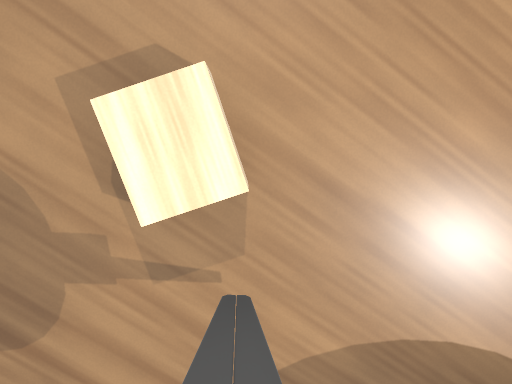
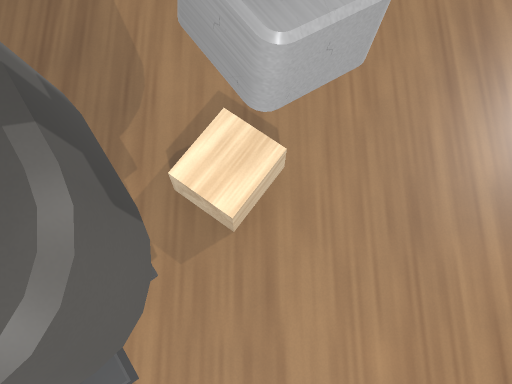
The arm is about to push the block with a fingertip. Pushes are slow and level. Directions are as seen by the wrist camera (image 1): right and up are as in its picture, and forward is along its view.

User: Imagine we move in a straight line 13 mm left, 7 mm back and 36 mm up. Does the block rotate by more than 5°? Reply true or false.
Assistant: false

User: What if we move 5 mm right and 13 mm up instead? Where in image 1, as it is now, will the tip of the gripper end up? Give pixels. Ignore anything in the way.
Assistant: (251, 262)

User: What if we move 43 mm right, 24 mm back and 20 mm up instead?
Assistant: (390, 254)
